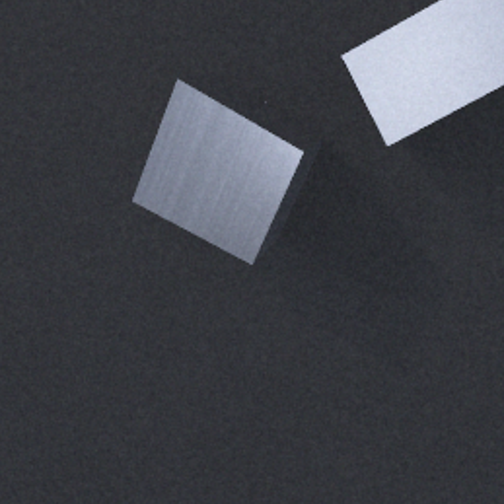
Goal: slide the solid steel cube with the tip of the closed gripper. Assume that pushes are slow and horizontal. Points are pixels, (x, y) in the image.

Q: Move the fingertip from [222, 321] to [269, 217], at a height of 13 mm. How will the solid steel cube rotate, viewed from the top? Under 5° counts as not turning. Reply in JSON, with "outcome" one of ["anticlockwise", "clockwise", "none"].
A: {"outcome": "anticlockwise"}
